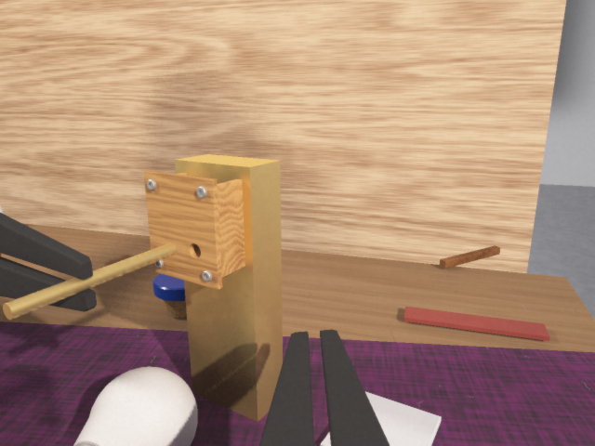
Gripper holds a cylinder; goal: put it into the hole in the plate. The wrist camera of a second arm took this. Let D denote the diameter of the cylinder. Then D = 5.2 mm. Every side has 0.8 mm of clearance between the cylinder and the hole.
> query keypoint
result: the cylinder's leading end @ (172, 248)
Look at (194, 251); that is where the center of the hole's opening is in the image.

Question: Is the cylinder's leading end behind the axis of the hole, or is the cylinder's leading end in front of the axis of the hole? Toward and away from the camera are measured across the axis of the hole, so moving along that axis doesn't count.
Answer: in front
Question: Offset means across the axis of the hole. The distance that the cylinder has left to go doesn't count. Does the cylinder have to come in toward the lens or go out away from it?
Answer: out
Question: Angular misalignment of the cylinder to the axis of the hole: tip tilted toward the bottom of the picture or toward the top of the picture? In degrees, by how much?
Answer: 0°
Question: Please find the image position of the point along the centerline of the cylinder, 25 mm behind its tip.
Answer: (121, 268)
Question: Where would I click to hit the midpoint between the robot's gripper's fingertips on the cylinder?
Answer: (89, 285)
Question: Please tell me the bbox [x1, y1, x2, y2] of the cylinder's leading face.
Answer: [167, 242, 176, 254]
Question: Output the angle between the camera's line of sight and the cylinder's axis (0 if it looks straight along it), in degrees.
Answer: 51
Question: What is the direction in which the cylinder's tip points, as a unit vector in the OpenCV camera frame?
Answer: [0.53, -0.24, 0.81]
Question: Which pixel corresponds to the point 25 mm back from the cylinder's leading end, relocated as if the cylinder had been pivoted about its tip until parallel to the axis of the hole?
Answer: (121, 267)
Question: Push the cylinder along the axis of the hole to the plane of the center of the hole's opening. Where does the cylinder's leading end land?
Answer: (193, 240)
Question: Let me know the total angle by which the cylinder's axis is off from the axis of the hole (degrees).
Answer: 0
